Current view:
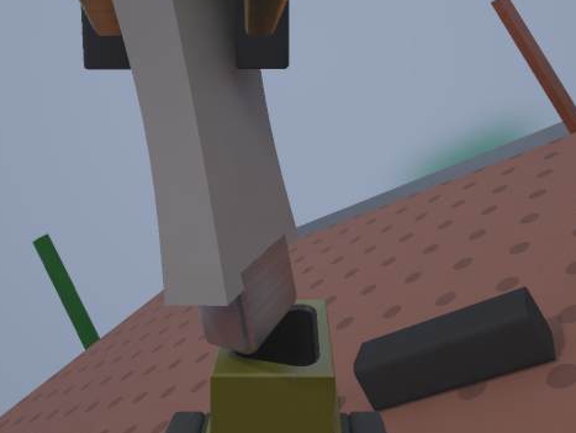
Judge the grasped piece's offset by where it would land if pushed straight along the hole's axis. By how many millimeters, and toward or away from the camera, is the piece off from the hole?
6 mm toward the camera.
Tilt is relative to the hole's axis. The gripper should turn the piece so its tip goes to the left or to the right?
So the tip goes to the left.
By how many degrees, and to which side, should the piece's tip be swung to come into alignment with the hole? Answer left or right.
10.5 degrees, left
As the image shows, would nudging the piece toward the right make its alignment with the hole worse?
No
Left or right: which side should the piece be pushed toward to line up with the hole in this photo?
right
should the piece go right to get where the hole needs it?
yes
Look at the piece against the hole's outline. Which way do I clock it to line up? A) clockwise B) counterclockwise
B
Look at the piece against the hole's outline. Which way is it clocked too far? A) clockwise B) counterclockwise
A
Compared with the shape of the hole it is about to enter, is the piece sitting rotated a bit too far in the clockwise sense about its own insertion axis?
Yes
